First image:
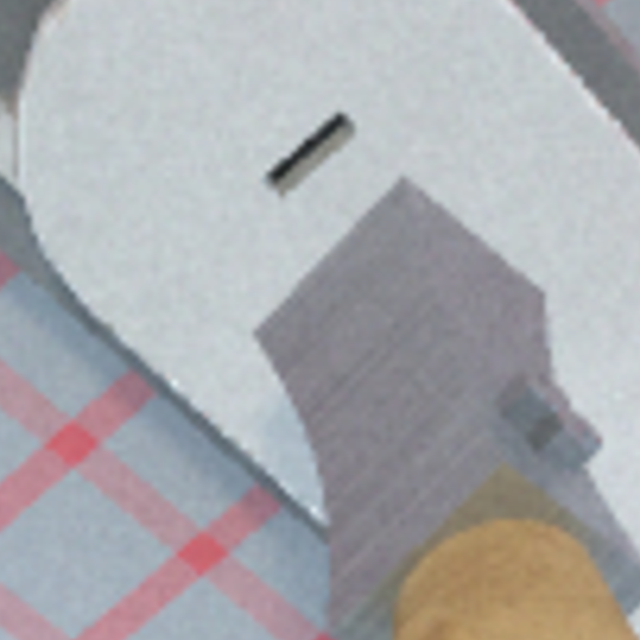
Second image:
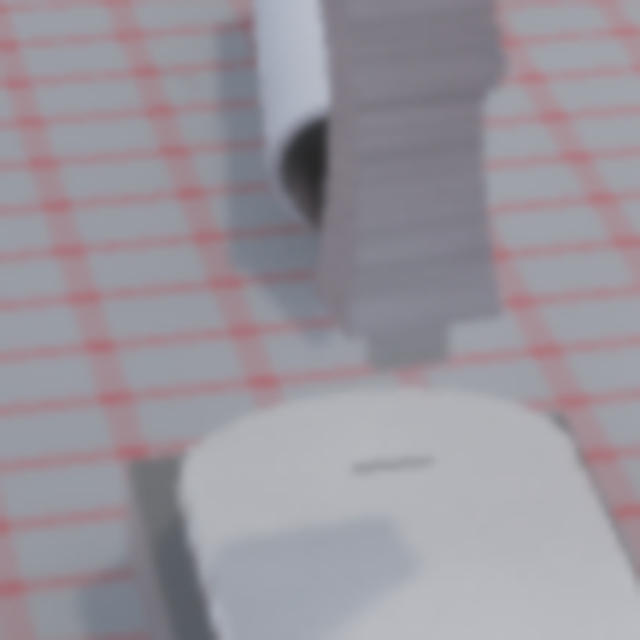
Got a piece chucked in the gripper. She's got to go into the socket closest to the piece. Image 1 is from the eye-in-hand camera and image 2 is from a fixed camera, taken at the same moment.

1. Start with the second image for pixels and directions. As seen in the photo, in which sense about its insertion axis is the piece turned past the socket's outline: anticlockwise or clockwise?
anticlockwise

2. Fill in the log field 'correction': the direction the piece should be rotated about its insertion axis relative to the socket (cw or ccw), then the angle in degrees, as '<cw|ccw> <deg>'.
cw 6

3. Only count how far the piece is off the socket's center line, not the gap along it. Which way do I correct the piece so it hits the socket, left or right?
left

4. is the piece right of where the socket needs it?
yes

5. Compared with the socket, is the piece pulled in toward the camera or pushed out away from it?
Pulled in
